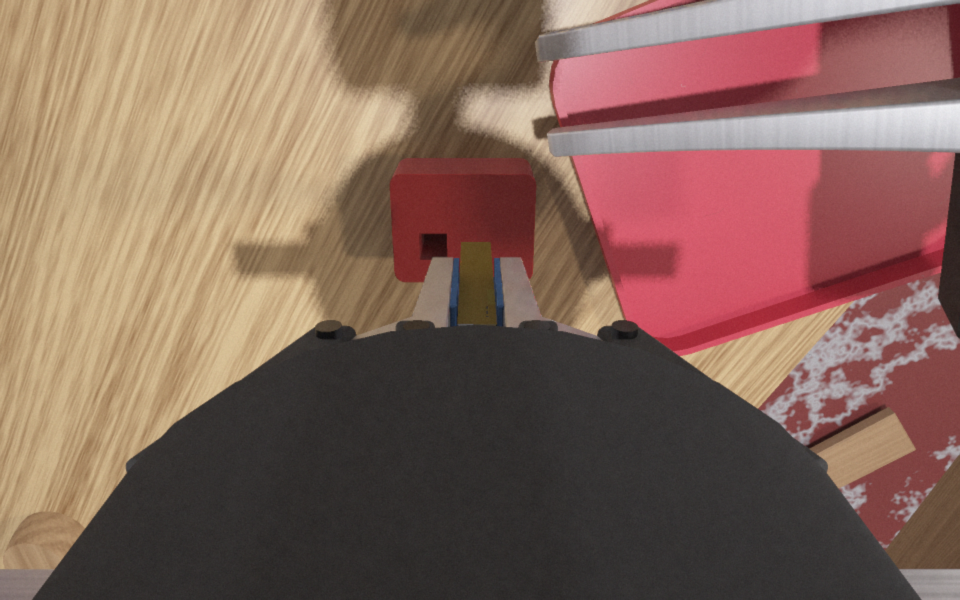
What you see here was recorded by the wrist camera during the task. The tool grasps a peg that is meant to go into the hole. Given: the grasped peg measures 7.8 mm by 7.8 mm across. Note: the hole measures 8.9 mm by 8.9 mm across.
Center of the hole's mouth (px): [433, 246]
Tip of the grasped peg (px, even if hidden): [475, 255]
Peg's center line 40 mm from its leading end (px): [476, 321]
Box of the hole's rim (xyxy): [418, 233, 447, 259]
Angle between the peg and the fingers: 0 degrees
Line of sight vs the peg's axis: 21 degrees
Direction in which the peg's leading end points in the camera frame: [-0.01, -0.41, 0.91]
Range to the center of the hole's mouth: 20.9 cm
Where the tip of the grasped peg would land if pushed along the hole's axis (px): [475, 219]
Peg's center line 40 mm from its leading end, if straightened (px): [475, 321]
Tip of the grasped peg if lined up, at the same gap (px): [426, 286]

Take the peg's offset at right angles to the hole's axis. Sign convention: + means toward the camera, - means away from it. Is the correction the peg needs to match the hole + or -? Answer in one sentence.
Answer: The correction is -.

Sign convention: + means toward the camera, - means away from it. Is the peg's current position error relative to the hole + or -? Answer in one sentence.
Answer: The error is +.
